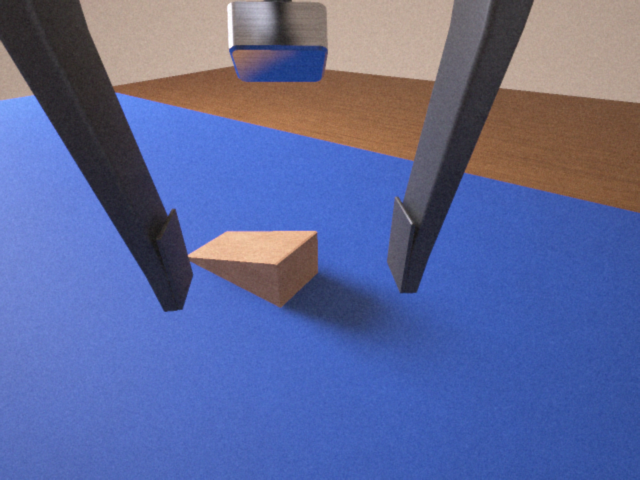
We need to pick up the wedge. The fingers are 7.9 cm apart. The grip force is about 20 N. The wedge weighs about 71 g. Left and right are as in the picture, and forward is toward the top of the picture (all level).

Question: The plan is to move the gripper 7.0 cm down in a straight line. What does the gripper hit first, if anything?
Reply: Nothing
